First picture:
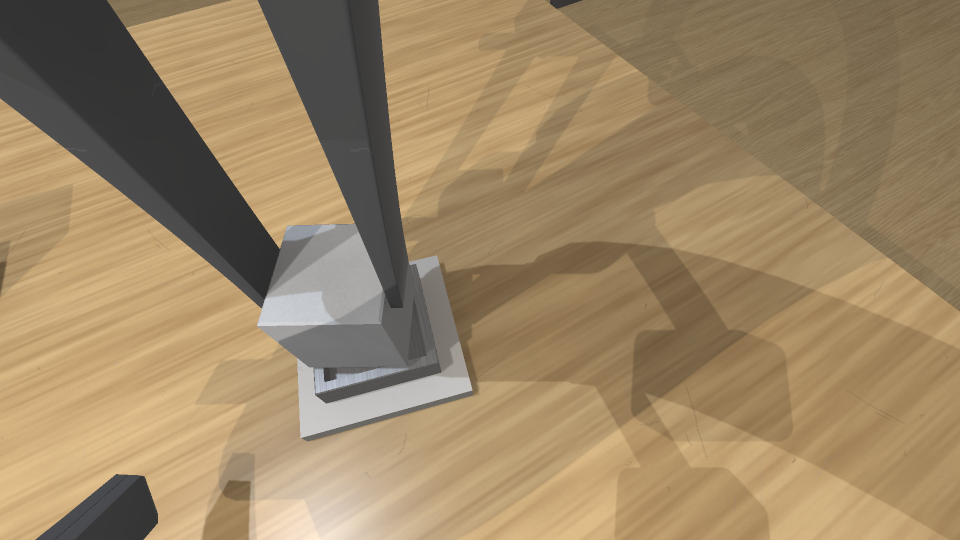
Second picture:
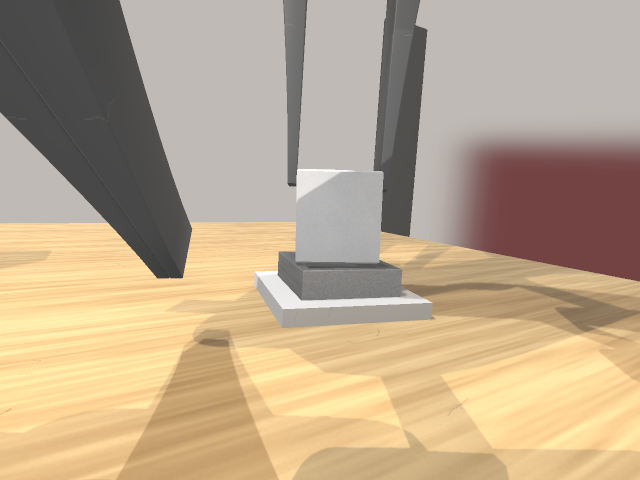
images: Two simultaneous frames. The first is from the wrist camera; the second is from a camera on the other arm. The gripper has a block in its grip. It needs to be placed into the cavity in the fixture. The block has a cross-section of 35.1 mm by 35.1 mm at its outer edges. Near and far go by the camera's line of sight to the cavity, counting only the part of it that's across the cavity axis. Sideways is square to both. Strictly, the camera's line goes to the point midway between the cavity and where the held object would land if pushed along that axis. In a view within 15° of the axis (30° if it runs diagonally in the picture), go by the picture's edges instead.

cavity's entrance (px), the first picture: [369, 323]
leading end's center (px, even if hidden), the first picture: [365, 322]
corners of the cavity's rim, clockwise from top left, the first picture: [317, 293], [408, 272], [426, 355], [324, 382]
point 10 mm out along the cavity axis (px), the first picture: [363, 311]
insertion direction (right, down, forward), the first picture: [0.01, 0.52, 0.85]
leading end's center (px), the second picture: [334, 255]
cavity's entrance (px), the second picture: [336, 259]
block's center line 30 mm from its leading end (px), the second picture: [336, 190]
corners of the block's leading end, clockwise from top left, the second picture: [297, 249], [364, 250], [377, 264], [297, 262]
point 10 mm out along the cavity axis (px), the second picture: [337, 238]
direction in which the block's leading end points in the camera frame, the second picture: [-0.02, 0.99, 0.15]
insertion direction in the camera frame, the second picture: [-0.06, 0.99, 0.14]
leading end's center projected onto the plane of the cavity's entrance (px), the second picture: [333, 259]
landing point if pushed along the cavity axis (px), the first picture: [366, 324]
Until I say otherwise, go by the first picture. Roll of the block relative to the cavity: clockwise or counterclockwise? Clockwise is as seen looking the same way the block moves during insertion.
clockwise
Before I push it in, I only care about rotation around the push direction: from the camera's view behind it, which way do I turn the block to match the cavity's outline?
Counterclockwise
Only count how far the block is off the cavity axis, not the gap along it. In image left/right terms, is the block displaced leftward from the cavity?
Yes
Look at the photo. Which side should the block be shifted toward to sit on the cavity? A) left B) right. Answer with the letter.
B
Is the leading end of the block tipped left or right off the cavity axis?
right
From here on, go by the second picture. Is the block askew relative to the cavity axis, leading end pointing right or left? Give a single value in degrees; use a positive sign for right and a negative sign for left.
1.8
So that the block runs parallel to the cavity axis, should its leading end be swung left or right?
left
